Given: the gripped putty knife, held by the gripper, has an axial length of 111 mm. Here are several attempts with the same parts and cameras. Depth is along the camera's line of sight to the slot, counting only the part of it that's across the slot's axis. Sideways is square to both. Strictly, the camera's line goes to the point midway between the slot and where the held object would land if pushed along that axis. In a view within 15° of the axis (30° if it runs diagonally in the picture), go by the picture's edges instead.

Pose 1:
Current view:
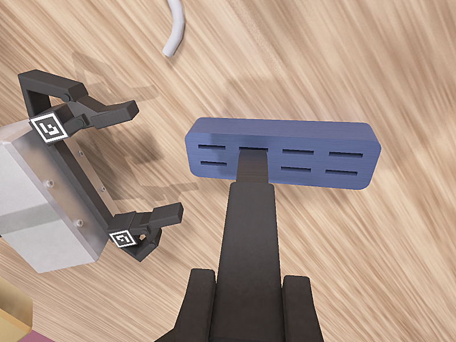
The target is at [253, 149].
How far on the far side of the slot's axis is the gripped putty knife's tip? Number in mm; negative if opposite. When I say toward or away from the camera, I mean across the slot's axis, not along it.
0.0

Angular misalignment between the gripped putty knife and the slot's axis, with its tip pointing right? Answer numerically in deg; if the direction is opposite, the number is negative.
-6.0

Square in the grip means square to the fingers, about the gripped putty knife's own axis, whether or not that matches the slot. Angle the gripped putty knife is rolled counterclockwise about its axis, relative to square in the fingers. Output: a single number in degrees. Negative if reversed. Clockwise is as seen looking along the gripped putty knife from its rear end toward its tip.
0.0

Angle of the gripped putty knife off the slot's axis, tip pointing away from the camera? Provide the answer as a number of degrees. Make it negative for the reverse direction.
+1.1

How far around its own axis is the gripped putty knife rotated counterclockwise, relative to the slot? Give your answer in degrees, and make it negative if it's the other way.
-1.7

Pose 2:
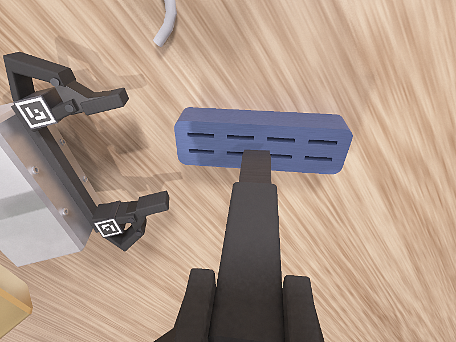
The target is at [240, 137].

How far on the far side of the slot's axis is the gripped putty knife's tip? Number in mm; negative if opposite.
+0.3

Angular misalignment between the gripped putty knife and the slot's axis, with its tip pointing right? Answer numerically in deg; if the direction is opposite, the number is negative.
+1.3

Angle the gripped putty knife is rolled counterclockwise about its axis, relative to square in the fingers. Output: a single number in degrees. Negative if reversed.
0.0

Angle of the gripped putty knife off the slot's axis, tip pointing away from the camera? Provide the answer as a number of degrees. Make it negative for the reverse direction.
0.0

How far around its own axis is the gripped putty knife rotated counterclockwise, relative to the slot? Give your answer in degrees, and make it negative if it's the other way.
+2.4

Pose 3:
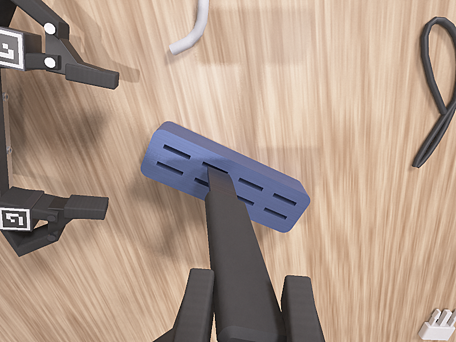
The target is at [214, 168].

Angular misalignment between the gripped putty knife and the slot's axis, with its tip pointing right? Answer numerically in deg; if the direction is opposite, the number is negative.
-7.0

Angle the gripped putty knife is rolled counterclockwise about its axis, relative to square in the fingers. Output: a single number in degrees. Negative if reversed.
-27.9

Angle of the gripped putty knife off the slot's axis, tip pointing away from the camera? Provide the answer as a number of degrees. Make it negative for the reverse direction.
-2.2

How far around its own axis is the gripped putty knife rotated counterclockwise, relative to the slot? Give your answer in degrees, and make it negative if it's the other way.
-0.8

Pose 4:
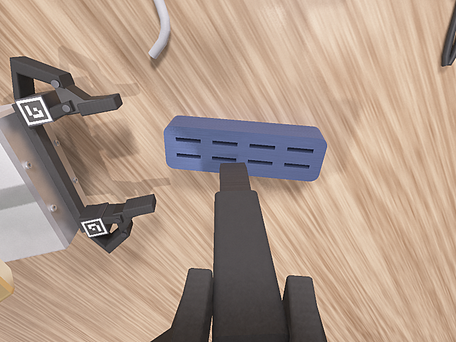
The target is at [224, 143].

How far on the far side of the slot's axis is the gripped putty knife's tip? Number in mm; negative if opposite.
+1.1

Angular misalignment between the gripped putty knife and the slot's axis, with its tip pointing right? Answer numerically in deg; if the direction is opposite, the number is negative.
-7.0

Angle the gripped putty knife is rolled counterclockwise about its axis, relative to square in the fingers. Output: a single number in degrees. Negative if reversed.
+0.1

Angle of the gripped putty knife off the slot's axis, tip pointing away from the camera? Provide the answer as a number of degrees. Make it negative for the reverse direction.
+2.3

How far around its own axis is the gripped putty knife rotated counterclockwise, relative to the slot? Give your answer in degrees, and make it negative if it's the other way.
+4.3

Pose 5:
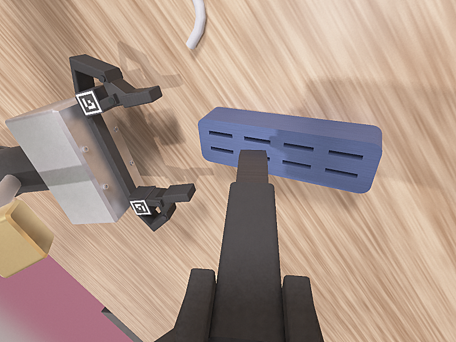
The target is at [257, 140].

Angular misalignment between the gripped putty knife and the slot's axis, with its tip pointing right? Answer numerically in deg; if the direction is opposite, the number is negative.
-17.1

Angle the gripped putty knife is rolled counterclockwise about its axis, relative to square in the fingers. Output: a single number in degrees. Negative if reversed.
0.0

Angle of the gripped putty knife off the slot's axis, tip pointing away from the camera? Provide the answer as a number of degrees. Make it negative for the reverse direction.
+9.9

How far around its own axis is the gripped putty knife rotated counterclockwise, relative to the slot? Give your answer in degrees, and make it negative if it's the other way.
-2.0

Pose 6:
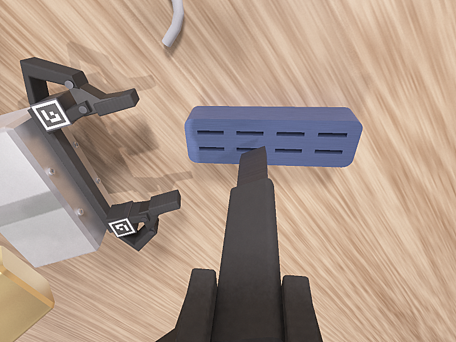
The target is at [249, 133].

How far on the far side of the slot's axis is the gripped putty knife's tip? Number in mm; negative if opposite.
+2.1

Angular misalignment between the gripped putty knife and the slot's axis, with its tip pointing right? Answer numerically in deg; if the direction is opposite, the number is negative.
0.0

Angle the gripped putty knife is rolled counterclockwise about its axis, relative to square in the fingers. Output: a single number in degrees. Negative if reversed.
+23.9

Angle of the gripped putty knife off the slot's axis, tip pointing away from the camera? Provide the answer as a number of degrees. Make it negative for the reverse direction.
-0.6

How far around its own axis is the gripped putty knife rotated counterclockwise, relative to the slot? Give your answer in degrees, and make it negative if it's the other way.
+23.9

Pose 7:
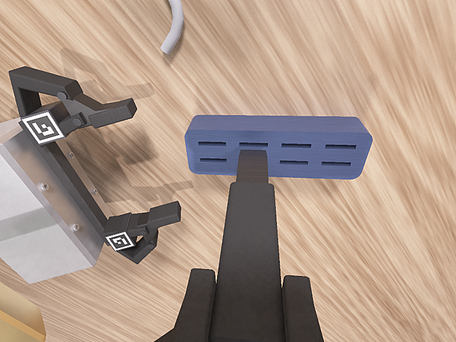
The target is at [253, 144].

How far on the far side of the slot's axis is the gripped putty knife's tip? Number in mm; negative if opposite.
0.0

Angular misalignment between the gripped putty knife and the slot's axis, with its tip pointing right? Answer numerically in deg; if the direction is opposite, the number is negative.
0.0

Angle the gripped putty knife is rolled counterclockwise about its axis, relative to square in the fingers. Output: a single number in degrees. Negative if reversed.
0.0

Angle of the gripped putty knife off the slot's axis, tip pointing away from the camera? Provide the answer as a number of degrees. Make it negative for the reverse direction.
0.0

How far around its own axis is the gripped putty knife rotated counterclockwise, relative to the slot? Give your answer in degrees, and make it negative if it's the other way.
0.0
